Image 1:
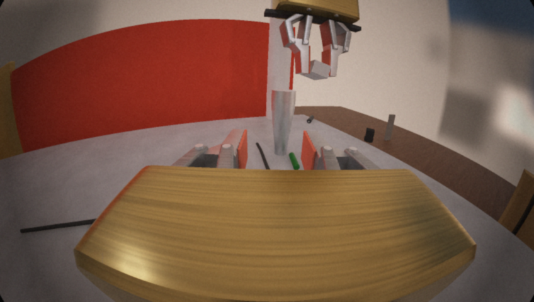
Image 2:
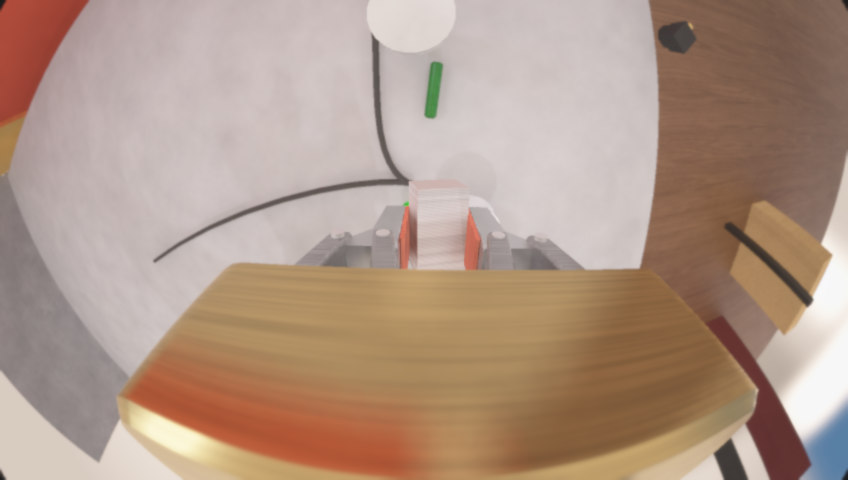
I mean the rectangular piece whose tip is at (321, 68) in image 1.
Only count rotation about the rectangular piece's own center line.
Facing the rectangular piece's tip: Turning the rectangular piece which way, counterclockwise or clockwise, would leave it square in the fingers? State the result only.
Counterclockwise
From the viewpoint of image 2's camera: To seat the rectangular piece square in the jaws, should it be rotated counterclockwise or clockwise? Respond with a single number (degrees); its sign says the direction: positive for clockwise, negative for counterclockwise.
16
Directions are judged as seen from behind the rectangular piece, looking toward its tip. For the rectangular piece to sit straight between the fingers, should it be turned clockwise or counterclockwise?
Clockwise
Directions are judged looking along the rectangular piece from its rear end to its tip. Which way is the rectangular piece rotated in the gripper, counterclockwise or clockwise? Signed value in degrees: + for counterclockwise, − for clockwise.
16
